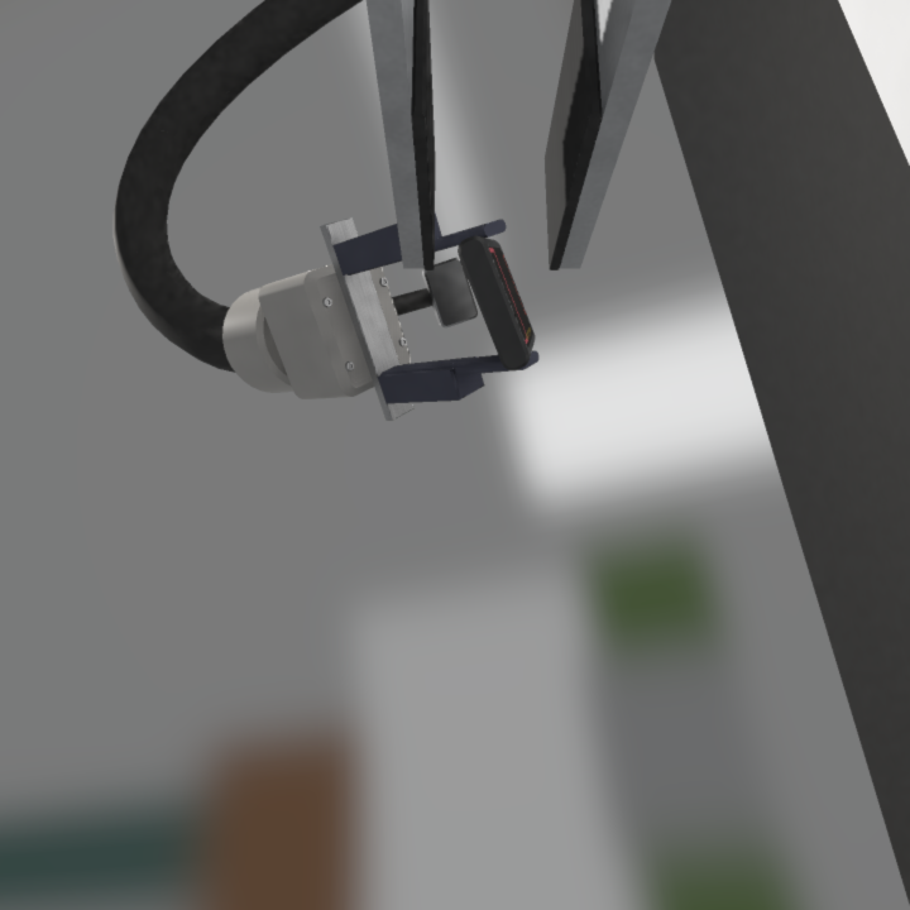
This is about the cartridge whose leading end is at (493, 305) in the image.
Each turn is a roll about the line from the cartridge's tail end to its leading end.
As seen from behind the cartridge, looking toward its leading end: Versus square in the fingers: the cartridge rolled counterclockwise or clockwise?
clockwise
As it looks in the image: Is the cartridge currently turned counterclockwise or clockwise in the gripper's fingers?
counterclockwise
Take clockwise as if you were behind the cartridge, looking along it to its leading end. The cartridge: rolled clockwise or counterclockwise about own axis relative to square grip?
clockwise
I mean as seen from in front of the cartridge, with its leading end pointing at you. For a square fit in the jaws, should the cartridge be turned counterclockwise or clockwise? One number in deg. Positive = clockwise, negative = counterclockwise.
+7
